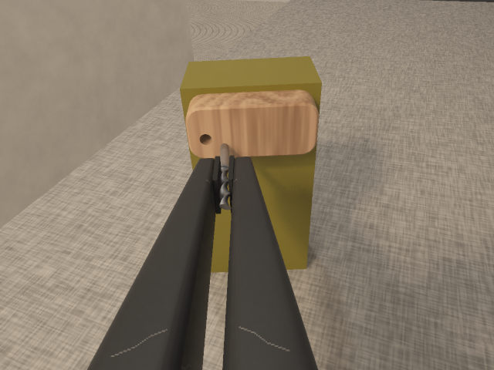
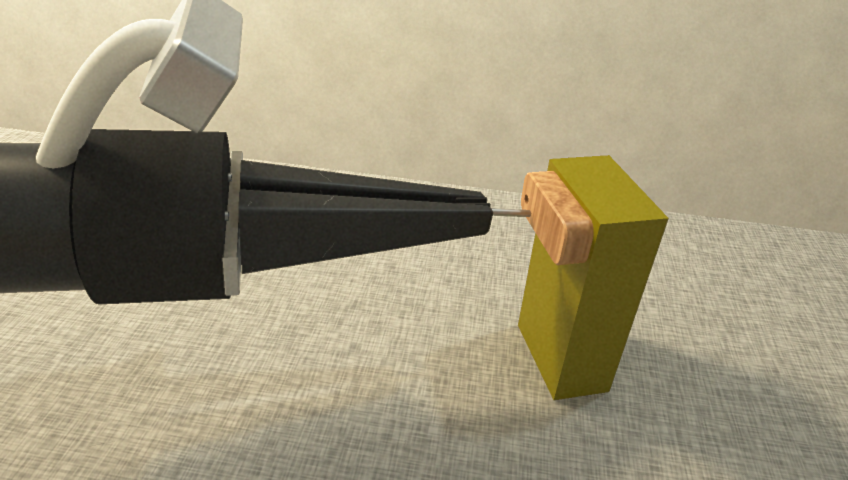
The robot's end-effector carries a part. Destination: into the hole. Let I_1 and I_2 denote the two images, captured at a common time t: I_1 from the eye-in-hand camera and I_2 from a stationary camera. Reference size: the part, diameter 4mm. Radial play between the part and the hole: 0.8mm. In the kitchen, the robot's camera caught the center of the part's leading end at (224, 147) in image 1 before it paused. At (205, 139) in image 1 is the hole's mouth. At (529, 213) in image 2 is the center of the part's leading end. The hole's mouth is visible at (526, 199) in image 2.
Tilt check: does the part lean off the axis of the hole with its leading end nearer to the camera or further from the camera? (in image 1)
Further
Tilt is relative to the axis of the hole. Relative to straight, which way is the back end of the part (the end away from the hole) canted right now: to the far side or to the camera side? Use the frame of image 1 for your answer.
Camera side
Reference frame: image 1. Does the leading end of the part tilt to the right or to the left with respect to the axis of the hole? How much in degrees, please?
1° left
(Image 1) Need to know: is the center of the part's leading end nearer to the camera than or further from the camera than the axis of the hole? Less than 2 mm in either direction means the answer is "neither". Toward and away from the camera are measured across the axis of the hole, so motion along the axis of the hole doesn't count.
Further
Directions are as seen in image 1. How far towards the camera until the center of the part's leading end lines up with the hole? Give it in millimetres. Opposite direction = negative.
2.5
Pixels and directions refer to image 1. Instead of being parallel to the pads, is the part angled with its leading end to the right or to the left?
Left
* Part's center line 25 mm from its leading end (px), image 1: (224, 170)
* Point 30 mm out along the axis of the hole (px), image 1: (199, 179)
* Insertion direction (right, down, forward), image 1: [-0.01, -0.61, 0.80]
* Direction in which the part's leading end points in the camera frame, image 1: [-0.06, -0.45, 0.89]
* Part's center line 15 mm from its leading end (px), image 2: (505, 212)
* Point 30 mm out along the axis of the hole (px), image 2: (474, 203)
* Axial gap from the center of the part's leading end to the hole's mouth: 0.4 mm
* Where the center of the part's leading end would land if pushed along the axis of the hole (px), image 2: (530, 213)
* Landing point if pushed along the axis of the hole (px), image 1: (224, 146)
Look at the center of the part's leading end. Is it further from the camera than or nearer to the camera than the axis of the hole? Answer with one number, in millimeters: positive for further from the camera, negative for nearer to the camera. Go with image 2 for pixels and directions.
-4.4
